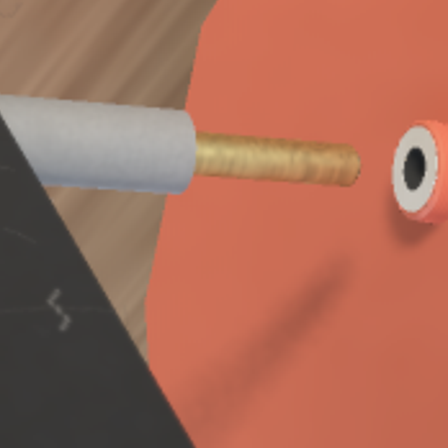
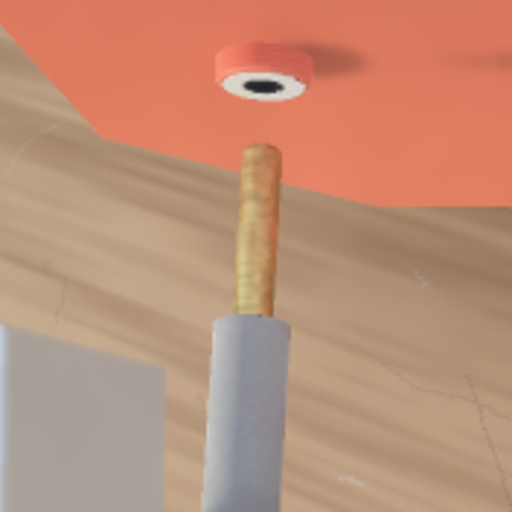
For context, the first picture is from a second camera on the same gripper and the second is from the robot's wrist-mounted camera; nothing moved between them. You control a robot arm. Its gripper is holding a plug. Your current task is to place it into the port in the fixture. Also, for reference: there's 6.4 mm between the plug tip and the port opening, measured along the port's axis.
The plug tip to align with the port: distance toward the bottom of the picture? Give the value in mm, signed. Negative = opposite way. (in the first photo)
-1
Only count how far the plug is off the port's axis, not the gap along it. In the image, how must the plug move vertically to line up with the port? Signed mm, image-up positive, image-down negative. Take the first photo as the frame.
+1 mm
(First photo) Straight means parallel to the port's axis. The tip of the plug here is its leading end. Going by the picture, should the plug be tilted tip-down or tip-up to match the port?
tip-down
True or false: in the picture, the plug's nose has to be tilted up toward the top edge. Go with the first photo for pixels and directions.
False
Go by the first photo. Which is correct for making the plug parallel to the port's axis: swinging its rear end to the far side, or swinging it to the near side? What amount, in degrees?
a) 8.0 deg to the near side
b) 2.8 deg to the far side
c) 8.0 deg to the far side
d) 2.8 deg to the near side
b
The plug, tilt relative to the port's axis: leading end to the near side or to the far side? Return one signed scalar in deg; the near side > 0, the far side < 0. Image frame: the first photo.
-2.8
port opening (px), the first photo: (414, 168)
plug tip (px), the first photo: (353, 165)
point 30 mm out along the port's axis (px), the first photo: (122, 114)
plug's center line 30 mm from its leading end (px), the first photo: (55, 142)
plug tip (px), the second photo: (263, 148)
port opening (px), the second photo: (263, 86)
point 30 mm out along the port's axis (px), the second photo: (246, 386)
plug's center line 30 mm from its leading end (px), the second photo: (244, 445)
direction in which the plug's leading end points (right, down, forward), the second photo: [0.06, -0.99, 0.09]
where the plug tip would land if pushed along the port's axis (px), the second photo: (266, 84)
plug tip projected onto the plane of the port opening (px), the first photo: (413, 176)
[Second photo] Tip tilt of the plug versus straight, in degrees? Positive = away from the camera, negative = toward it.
+5.9°
